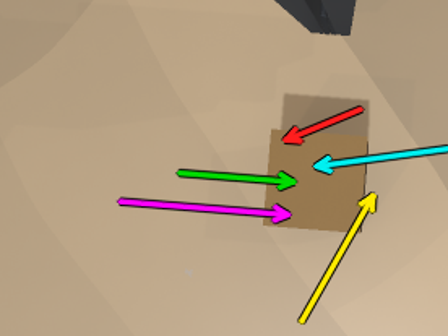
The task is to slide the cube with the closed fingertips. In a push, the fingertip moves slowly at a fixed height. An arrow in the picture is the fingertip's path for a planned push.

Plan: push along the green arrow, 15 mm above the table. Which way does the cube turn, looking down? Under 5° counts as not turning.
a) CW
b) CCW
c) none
c
